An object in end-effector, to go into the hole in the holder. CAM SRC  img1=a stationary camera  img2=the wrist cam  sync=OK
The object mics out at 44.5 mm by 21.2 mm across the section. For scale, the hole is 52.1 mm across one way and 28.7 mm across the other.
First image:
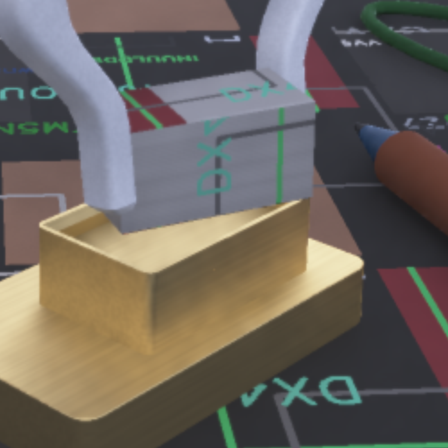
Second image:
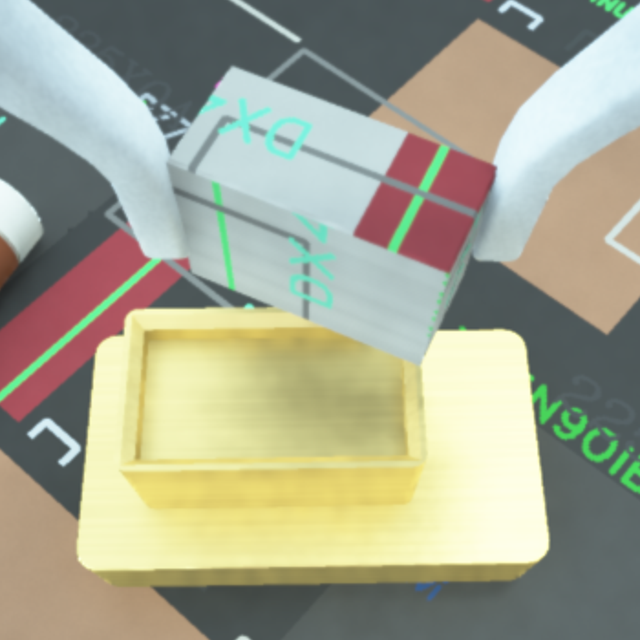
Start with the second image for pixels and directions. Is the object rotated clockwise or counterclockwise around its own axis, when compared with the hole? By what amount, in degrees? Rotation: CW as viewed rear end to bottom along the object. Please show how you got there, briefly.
Across its bottom, its midline runs from (221, 232) to (439, 320)
Matched to the hole, that would run from (208, 274) to (447, 277)
So it's rolled about 25° clockwise
Final answer: 25° clockwise
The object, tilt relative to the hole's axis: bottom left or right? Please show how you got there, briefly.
Bottom at (328, 275)
20 mm back along its center line: (334, 180)
If it were straight, that would be at (329, 181)
The difference has a component of 5.0 px right
At about 6.61 px/mm, that's 5.0 / 6.61 = 0.8 mm
Its rear end leans asin(0.8 / 20) = 2° that way, so its bottom points left
Final answer: Left
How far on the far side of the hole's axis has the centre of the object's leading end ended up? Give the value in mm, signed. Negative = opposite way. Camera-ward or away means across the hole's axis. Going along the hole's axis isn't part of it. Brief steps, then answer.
The second image: bottom at (328, 275), hole at (271, 385)
The first image: bottom at (197, 196), hole at (177, 208)
Let g be the gap along the axis, d the offset away from the second image's camera, and s the offset to the right in the second image
s ≈ 12.1 mm
In the second image it looks 17.4 mm out along the axis: 0.53 g + 0.84 d - 0.08 s = 17.4
In the first image it looks 2.8 mm out along the axis: 0.91 g - 0.25 d - 0.33 s = 2.8
Solving: g = 11.5 mm, d = 14.6 mm
Final answer: 14.6
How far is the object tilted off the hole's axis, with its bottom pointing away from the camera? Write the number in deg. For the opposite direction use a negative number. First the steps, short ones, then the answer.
If it were straight, the object would be seen about 41° from end-on
It's seen about 41° from end-on
Its rear end leans 41 - 41 = 0°
Final answer: 0
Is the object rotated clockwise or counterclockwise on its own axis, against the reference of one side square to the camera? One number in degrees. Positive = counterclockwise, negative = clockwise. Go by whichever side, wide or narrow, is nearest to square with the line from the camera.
-22
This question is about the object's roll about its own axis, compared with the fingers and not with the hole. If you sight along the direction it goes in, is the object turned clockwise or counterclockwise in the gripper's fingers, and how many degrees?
Clockwise, 24 degrees
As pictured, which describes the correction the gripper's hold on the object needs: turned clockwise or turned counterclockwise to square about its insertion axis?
It needs to be turned counterclockwise.
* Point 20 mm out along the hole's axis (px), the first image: (179, 128)
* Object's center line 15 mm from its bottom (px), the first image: (198, 133)
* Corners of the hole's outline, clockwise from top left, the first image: (54, 224), (202, 160), (295, 193), (149, 265)
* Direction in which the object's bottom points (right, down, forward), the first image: [0.02, 0.94, 0.33]
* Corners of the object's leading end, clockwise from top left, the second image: (245, 193), (459, 278), (418, 364), (195, 273)
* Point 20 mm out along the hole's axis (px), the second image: (260, 317)
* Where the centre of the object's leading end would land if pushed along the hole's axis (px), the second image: (328, 317)
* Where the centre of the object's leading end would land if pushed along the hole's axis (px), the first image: (196, 244)
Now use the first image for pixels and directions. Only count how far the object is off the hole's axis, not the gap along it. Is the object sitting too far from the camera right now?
No
